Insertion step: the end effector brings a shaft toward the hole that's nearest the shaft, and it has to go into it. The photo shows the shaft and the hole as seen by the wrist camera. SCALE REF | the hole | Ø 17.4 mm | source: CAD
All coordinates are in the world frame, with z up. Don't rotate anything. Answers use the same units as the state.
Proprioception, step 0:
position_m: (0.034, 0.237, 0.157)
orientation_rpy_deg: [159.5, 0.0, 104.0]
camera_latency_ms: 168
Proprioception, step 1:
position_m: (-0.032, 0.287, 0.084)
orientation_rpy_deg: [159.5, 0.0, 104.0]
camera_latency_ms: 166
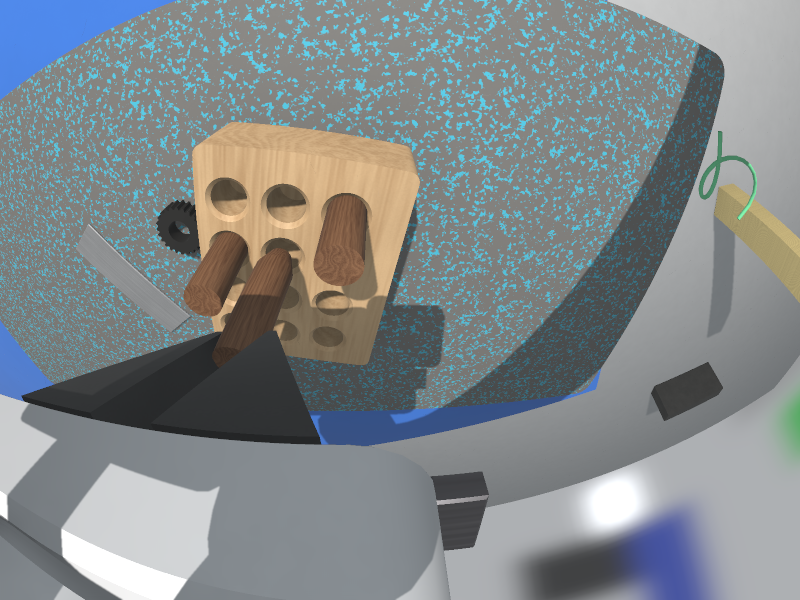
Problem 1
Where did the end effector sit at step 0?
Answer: (0.034, 0.237, 0.157)
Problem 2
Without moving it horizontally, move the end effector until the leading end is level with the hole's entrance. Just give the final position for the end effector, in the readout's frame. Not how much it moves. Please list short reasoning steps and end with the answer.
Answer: Now at (-0.032, 0.287, 0.084)
Move by (0.000, 0.000, -0.002)
x: -0.032 + 0.000 = -0.032
y: 0.287 + 0.000 = 0.287
z: 0.084 - 0.002 = 0.082
=> (-0.032, 0.287, 0.082)
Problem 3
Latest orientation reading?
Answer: [159.5, 0.0, 104.0]
